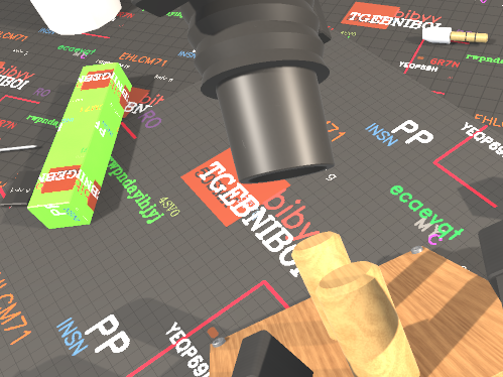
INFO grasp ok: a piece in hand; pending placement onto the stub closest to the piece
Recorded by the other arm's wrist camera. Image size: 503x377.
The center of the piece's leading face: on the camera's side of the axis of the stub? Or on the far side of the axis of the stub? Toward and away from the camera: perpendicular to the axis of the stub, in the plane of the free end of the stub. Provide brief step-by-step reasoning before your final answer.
Leading end at (288, 174), stub at (345, 274)
Gap along the axis ≈ 32.9 mm
Pushed straight on, it lands at (331, 274)
Its miss has a component of 4.9 px away from the camera
Scale that way ≈ 1.03 px/mm
Offset = 4.9 / 1.03 = 4.8 mm
Answer: far side
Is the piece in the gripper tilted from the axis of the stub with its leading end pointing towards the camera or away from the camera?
towards
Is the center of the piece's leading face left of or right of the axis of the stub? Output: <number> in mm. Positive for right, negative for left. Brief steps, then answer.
Leading end at (288, 174), stub at (345, 274)
Gap along the axis ≈ 32.9 mm
Pushed straight on, it lands at (331, 274)
Its miss has a component of 12.2 px left
Scale that way ≈ 3.21 px/mm
Offset = 12.2 / 3.21 = 3.8 mm
Answer: -3.8
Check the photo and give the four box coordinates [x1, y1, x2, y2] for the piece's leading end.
[239, 164, 335, 184]
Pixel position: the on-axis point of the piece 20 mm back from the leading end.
(271, 101)
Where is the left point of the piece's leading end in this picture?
(239, 183)
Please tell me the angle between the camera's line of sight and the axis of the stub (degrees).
71°
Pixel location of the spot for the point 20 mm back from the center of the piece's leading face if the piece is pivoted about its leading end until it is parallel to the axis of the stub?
(256, 103)
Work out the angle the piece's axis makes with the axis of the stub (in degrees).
16°
